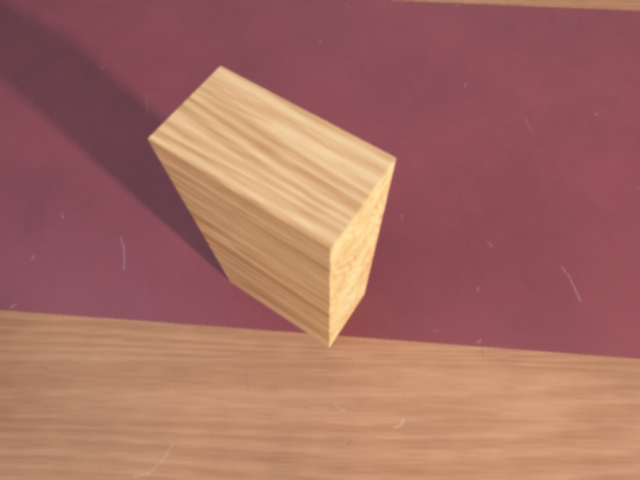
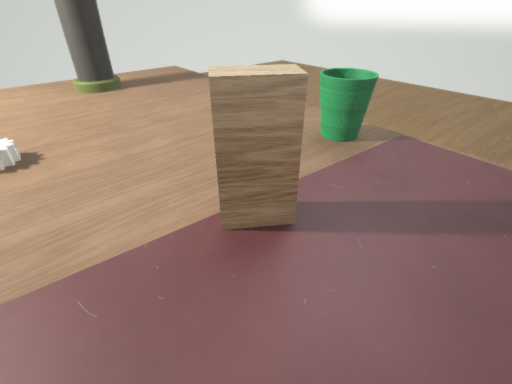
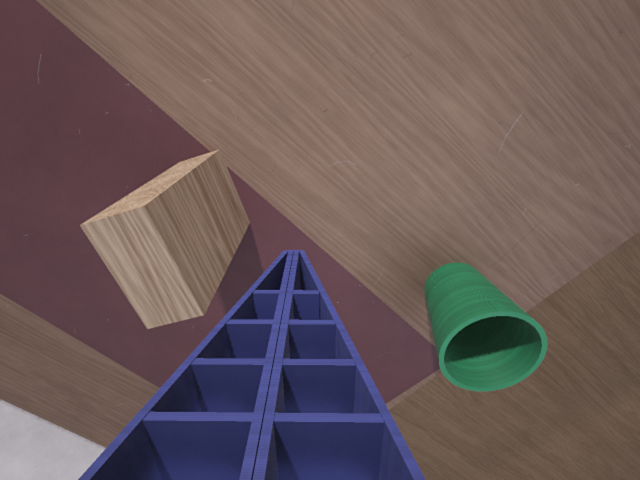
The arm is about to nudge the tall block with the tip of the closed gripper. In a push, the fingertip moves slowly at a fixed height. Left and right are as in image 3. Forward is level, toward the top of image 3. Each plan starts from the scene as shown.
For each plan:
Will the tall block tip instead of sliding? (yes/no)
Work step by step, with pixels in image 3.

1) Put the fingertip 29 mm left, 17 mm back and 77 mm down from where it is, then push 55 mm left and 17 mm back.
Center of mass: (189, 223)
Path: (254, 223) to (160, 250)
The push is 83 mm up, and the edge of the base is 16 mm past the center of mass.
Tipping takes table friction over about 0.2, and most tables have more.
Answer: yes

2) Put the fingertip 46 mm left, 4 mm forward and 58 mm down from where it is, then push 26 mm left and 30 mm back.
Center of mass: (189, 223)
Path: (205, 198) to (162, 253)
The push is 102 mm up, and the edge of the base is 19 mm past the center of mass.
Tipping takes table friction over about 0.2, and most tables have more.
Answer: yes
